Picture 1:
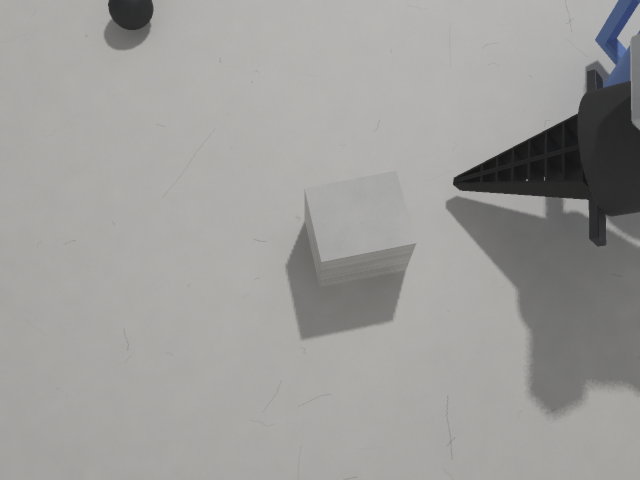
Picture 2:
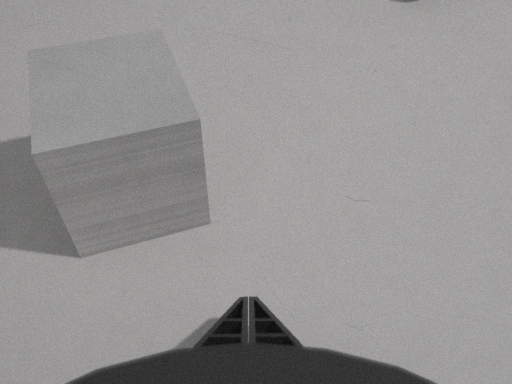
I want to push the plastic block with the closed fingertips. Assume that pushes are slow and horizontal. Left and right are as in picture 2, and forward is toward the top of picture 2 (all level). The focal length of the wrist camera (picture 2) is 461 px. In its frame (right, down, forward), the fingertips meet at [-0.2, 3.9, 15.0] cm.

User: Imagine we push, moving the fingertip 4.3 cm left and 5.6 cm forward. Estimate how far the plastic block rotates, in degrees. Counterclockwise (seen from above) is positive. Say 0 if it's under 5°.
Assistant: 0

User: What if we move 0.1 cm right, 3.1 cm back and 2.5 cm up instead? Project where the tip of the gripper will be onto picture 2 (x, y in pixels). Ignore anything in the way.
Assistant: [250, 378]

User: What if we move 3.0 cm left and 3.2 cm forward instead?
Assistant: [168, 231]
